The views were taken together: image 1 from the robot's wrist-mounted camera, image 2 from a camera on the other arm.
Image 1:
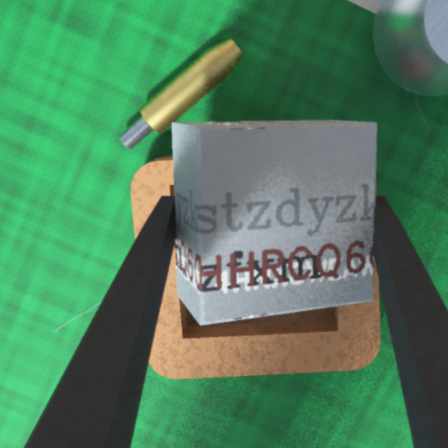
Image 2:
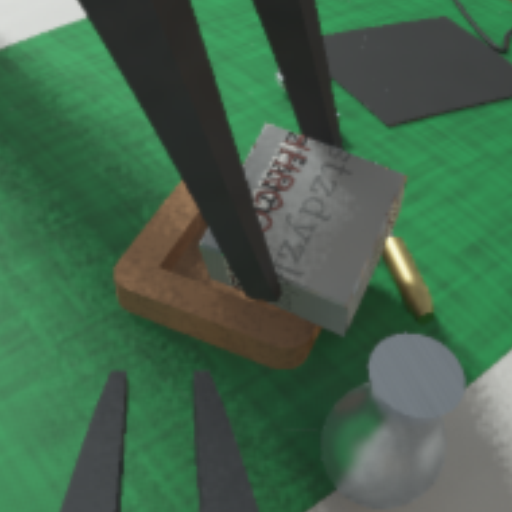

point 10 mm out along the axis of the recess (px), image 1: (254, 269)
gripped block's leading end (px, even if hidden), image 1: (255, 204)
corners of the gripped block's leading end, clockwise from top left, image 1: (174, 125), (327, 123), (326, 272), (179, 290)
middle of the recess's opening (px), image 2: (253, 244)
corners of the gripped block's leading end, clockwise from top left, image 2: (273, 168), (395, 216), (342, 333), (214, 278)
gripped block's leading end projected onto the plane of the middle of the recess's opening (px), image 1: (256, 198)
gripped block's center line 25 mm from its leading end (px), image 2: (305, 210)
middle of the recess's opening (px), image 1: (255, 259)

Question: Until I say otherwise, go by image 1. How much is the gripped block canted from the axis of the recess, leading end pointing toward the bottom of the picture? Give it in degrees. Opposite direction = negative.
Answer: 1
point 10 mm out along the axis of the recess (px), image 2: (255, 223)
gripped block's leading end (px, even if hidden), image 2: (306, 246)
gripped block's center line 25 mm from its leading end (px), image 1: (290, 220)

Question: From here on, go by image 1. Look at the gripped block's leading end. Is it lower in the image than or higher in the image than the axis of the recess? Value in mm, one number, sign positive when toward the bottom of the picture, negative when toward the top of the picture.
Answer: -19

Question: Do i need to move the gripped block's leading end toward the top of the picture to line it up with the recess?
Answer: no

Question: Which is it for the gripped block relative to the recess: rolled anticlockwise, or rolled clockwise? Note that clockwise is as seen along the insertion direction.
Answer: clockwise
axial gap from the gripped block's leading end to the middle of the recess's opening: 9 mm
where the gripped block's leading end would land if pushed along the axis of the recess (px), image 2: (303, 264)

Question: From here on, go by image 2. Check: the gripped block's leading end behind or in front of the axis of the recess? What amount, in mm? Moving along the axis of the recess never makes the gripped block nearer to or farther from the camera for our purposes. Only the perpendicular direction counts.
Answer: in front, 6 mm
